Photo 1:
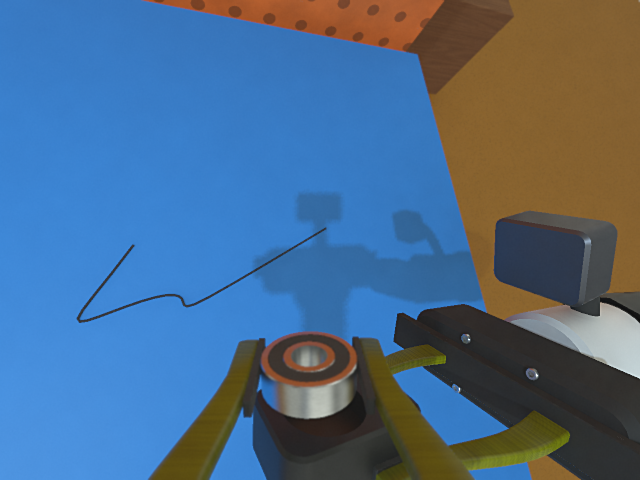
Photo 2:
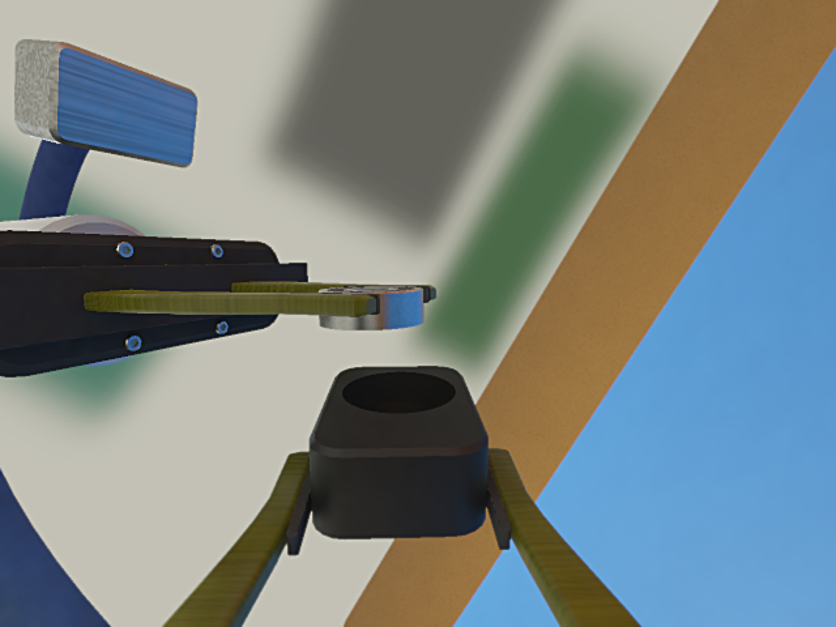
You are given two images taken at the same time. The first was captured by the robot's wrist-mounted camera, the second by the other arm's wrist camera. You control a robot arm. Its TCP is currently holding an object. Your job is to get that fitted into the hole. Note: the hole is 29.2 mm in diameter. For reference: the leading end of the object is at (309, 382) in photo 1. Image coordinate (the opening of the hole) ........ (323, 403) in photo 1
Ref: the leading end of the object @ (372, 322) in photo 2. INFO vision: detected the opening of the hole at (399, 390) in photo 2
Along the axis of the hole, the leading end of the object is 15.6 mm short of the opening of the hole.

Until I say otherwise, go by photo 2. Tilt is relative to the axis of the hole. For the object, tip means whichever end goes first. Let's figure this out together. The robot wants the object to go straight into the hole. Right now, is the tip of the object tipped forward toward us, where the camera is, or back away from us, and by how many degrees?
Forward toward us, 4.5 degrees.

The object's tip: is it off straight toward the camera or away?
Toward, by 4.5°.

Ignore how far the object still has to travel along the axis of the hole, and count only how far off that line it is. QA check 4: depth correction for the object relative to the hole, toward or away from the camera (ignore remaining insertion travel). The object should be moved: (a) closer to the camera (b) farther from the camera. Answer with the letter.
a

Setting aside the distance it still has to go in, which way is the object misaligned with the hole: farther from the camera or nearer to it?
Farther

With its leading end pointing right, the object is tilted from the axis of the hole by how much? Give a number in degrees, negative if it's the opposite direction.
0.7

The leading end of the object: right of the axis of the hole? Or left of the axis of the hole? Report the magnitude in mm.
Left, 7 mm

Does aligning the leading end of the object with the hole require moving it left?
No
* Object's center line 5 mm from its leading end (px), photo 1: (309, 367)
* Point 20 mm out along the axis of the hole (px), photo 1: (327, 350)
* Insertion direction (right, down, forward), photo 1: [-0.06, 0.98, 0.20]
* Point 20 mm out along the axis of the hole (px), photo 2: (398, 314)
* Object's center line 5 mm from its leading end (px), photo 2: (371, 304)
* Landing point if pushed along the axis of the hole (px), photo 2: (373, 377)
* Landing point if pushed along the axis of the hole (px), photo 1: (306, 427)

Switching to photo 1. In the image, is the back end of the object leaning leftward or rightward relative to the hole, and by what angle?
Leftward, 3.4°

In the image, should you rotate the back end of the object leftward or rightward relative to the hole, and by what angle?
Rightward, 3.4°
